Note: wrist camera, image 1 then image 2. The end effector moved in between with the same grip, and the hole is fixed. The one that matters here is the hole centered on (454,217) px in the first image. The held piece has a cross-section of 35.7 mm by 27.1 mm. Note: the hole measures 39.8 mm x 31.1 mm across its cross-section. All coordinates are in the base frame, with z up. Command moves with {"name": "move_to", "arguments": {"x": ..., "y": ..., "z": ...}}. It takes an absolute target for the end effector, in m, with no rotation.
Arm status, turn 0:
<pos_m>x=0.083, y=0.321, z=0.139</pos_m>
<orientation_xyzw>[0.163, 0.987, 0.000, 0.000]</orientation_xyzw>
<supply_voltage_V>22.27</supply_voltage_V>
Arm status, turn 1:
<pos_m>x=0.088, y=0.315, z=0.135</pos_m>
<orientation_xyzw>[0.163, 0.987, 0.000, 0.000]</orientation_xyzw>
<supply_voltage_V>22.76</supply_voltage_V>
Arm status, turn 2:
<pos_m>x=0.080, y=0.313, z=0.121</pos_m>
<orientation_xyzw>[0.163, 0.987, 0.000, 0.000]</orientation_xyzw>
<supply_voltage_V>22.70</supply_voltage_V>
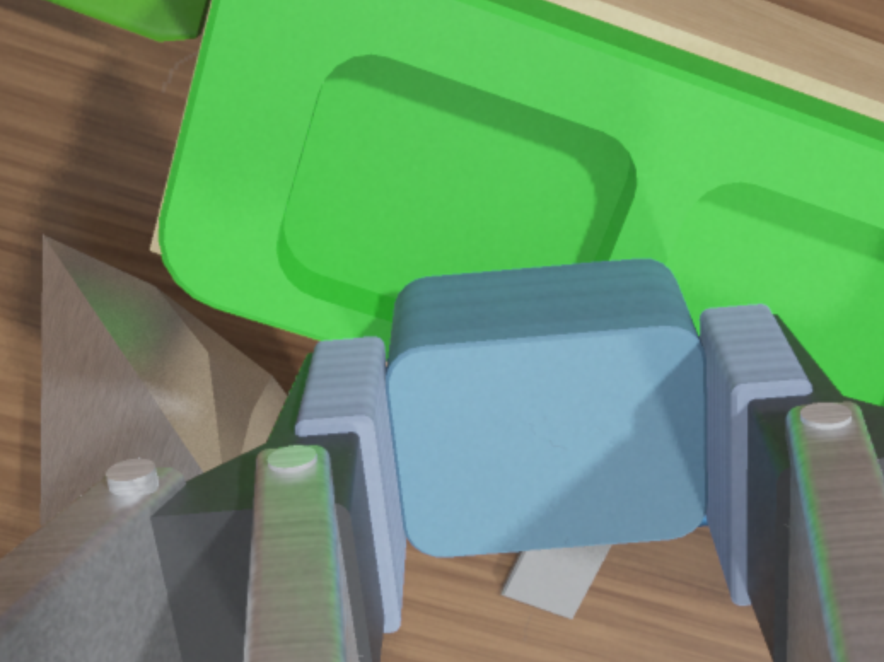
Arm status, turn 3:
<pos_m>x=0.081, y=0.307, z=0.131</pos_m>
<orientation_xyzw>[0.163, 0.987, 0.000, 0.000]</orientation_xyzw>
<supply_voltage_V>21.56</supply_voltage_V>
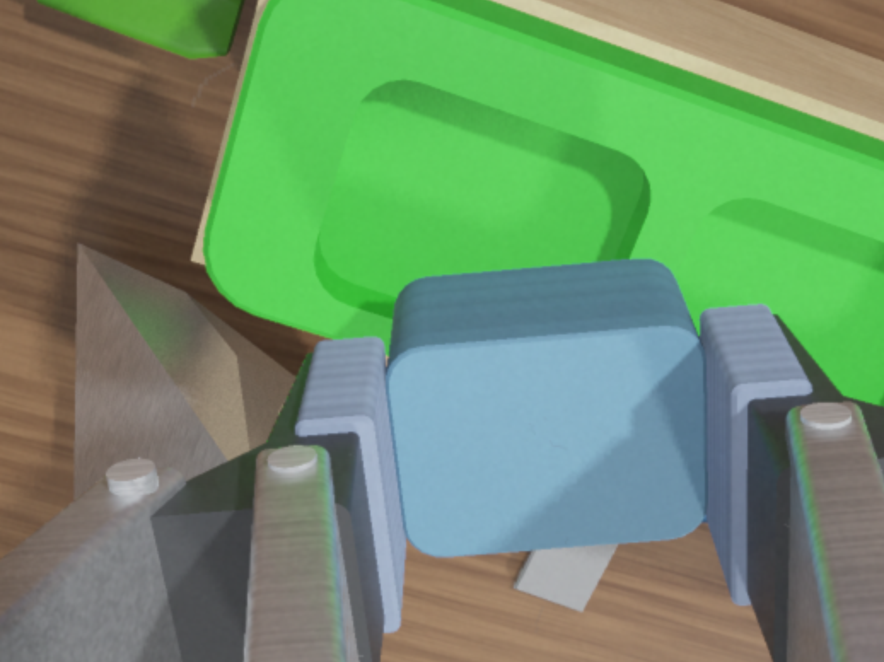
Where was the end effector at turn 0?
x=0.083, y=0.321, z=0.139
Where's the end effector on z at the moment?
0.131 m
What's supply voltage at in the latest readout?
21.56 V
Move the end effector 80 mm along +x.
{"name": "move_to", "arguments": {"x": 0.161, "y": 0.307, "z": 0.131}}
